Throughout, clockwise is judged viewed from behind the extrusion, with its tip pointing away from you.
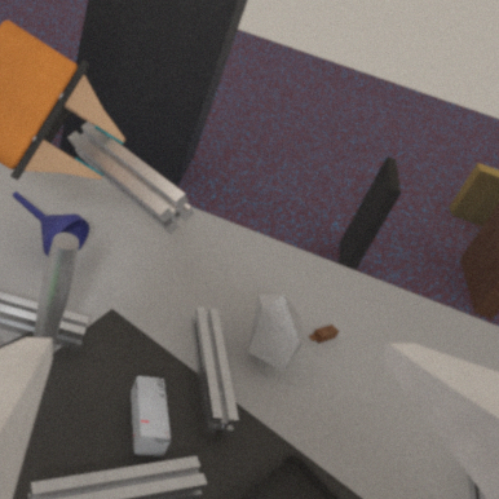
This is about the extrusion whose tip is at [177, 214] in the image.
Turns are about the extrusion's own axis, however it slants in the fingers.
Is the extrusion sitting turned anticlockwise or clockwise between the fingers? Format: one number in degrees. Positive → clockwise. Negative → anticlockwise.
-18
